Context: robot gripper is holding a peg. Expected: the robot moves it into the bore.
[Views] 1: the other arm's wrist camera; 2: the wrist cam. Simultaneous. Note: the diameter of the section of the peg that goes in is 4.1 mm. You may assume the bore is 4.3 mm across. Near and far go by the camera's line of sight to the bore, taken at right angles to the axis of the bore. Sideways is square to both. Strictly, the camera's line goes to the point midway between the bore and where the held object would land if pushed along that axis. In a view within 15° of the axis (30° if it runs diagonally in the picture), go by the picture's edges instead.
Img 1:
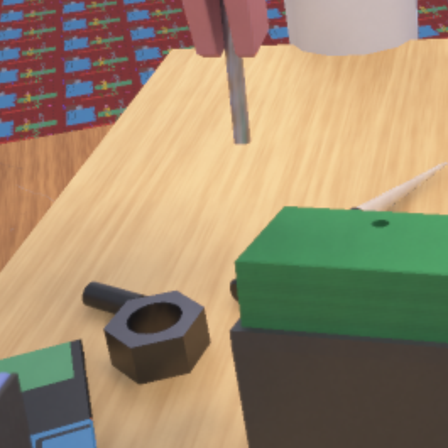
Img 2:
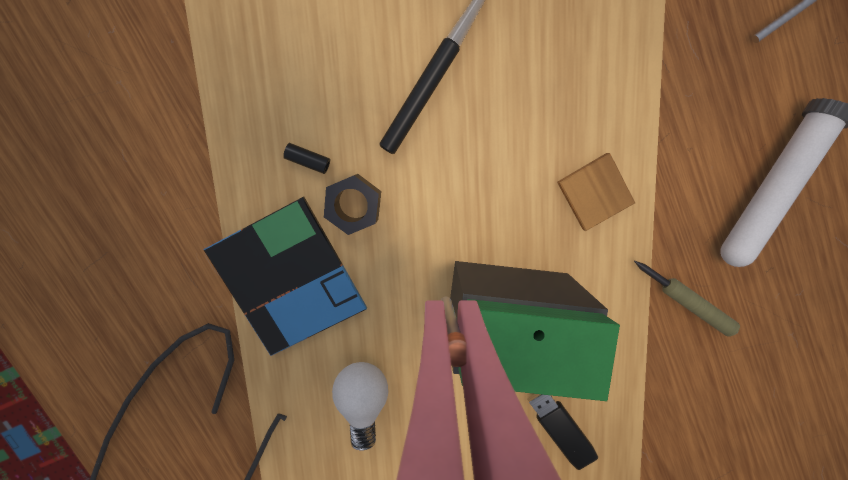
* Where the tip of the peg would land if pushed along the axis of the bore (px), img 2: (443, 293)
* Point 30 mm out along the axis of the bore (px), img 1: (373, 100)
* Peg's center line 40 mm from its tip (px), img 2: (454, 340)
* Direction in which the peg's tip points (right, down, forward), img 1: [0.03, 0.95, 0.32]
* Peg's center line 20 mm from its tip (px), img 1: (234, 63)
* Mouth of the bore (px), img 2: (538, 335)
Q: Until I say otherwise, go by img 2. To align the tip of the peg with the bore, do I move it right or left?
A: Right
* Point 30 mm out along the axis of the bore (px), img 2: (564, 366)
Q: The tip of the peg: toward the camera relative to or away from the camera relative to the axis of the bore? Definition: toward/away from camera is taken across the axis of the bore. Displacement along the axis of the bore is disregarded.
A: Toward
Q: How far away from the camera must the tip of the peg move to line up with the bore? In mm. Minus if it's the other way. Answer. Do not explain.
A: +32.6
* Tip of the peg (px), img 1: (242, 142)
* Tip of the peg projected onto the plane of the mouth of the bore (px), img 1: (247, 195)
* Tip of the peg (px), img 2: (445, 302)
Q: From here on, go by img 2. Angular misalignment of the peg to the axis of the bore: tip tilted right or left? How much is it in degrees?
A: 0°
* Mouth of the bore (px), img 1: (380, 223)
